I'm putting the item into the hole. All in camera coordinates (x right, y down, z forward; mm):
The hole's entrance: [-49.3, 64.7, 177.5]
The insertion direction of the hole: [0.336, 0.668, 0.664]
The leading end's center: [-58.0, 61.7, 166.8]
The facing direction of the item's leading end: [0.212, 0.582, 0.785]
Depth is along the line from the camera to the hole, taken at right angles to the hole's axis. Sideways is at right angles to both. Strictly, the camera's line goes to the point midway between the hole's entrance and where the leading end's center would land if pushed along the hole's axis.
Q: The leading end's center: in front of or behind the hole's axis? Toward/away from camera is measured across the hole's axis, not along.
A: behind
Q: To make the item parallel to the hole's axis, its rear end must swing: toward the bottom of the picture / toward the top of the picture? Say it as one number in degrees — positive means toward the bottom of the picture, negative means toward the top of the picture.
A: -3
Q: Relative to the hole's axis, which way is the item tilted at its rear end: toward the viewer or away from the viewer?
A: toward
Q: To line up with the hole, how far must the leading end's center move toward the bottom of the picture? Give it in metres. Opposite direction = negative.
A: -0.0073
